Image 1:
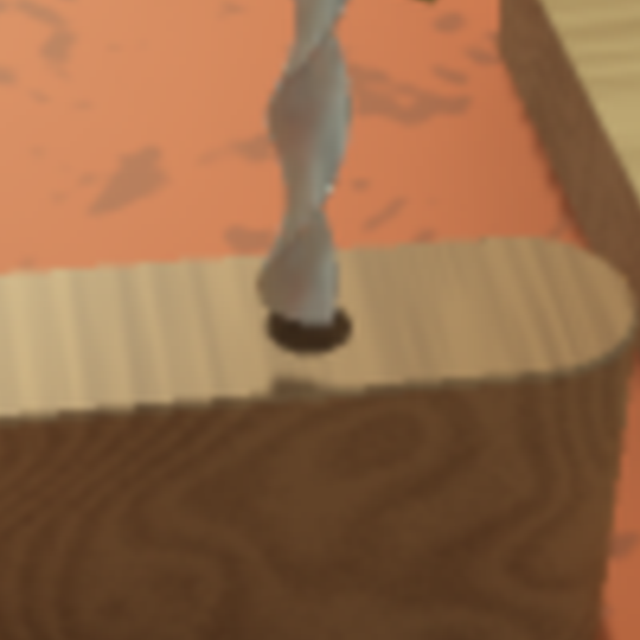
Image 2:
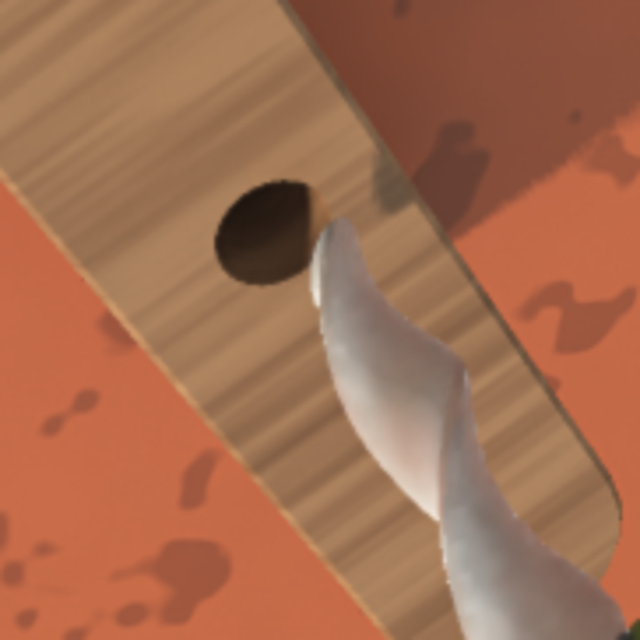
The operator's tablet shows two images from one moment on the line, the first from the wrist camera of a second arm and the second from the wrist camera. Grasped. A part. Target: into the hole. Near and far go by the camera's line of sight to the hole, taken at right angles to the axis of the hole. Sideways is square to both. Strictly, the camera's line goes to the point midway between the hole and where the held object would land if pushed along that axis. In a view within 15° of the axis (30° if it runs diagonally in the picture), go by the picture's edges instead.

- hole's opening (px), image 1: (308, 326)
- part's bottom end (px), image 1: (296, 308)
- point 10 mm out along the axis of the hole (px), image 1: (311, 239)
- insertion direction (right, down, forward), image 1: [-0.06, 0.78, 0.62]
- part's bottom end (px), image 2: (335, 266)
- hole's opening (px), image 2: (273, 233)
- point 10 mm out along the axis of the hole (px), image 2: (330, 330)
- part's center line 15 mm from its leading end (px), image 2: (427, 426)
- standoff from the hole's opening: 4.1 mm
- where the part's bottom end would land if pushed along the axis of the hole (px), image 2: (312, 229)
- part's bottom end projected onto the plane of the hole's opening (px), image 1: (294, 343)
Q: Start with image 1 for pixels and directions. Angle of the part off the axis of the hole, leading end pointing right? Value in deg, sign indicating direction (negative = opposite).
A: -1
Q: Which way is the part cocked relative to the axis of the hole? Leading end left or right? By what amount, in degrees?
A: 1 degree left
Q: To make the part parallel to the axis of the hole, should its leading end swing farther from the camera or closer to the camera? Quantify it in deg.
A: 2 degrees farther
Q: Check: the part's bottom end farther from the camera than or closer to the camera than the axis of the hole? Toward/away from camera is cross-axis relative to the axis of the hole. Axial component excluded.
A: closer
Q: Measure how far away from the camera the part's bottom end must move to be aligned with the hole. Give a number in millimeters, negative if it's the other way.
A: 2.4
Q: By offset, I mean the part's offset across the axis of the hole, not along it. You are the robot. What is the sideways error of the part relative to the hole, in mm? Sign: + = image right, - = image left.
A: -1.2 mm
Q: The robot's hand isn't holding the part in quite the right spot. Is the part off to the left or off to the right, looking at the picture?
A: It's off to the left.
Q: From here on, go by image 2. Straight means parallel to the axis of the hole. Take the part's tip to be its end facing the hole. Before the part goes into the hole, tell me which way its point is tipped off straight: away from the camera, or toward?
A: Away
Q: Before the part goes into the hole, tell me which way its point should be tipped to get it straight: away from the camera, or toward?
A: Toward
